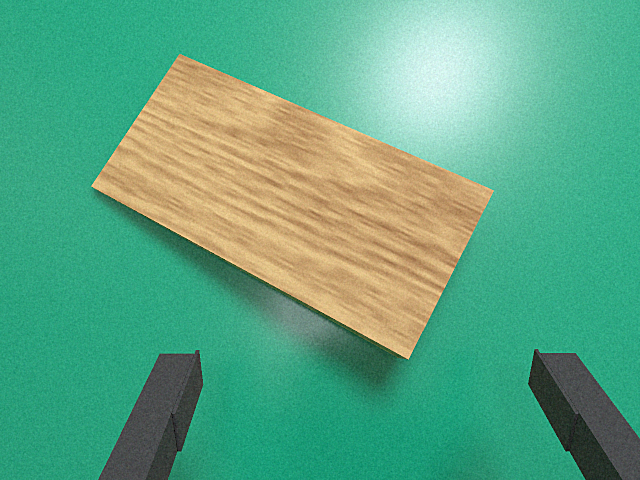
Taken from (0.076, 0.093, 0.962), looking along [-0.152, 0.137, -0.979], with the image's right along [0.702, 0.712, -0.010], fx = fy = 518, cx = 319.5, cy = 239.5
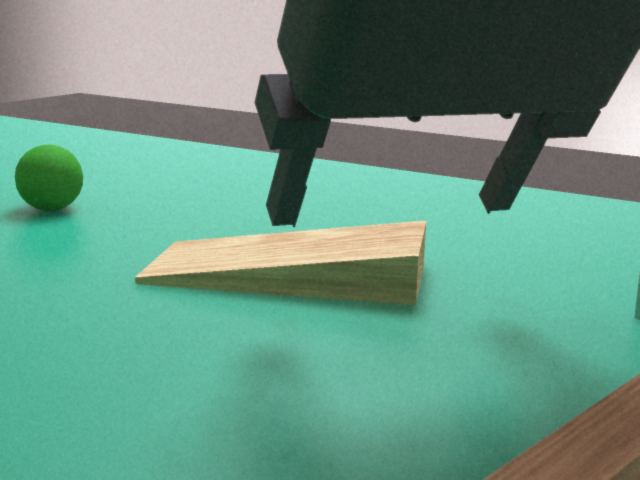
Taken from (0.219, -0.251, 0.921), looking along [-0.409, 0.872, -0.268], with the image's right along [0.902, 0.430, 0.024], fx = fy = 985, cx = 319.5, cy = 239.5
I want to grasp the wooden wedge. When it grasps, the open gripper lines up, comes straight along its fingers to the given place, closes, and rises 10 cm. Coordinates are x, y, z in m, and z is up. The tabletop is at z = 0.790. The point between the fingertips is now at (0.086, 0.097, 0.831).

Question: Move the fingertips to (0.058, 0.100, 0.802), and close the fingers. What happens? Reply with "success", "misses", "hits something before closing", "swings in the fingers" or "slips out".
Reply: hits something before closing

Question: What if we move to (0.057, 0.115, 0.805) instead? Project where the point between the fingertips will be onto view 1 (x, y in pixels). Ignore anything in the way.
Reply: (334, 253)

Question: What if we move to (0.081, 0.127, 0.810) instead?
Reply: (418, 277)

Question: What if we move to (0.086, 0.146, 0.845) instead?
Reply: (517, 217)

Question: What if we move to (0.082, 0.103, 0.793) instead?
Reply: (360, 339)

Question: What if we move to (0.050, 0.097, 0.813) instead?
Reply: (272, 274)

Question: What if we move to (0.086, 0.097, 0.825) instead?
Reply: (364, 366)
